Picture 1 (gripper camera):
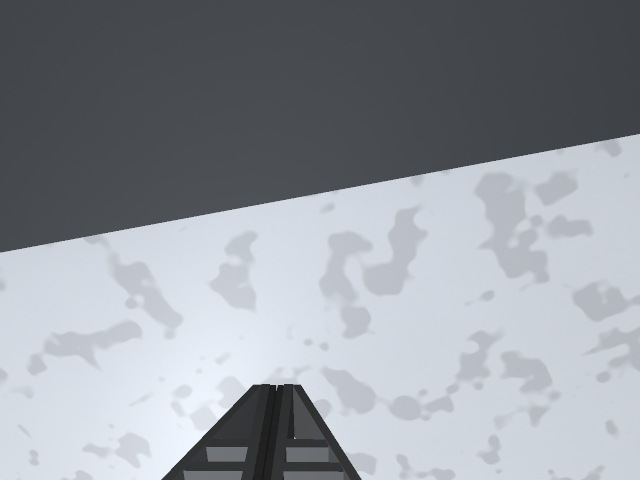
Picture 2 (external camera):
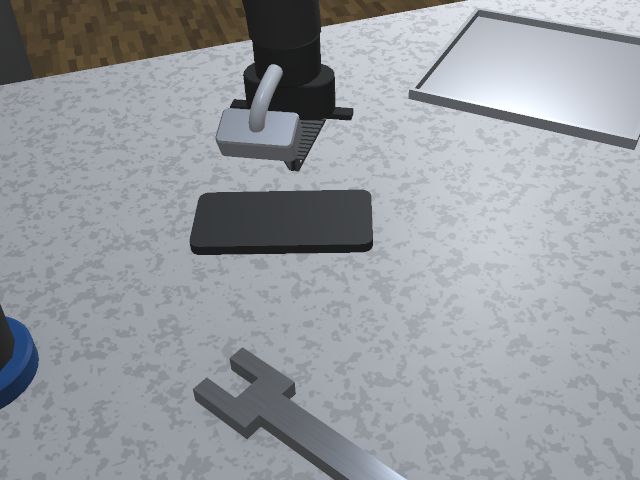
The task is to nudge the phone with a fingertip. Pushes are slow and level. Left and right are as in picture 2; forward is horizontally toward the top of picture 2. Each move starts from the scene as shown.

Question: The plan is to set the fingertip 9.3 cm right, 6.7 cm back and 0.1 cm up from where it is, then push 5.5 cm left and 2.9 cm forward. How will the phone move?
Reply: It slides, and turns counterclockwise by about 20° (seen from above).

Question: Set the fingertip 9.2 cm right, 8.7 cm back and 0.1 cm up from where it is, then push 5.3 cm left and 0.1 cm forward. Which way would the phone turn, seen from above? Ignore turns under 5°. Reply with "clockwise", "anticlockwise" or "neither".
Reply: neither

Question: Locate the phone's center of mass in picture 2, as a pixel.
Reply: (283, 221)

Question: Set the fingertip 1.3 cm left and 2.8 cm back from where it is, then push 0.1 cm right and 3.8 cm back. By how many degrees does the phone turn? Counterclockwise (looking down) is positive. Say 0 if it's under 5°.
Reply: 0

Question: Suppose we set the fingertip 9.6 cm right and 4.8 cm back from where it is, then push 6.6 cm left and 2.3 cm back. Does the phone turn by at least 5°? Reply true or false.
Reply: false

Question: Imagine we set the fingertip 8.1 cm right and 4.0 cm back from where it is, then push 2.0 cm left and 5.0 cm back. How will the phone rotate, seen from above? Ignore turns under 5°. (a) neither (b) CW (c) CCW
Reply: b

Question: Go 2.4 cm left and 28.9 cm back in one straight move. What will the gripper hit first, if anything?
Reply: The phone

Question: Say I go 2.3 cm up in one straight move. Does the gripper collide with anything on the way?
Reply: No

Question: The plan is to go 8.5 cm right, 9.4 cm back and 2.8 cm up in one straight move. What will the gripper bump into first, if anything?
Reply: Nothing

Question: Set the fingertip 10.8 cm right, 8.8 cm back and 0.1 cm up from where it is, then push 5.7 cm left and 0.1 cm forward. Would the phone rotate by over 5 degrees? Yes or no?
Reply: No

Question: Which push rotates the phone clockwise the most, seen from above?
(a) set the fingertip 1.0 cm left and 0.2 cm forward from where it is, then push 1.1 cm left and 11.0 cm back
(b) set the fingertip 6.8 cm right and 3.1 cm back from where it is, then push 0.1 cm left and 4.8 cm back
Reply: (b)

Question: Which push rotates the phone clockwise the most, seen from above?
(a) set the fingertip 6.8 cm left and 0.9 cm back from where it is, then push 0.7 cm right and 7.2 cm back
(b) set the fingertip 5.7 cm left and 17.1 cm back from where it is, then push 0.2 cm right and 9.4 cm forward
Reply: (b)
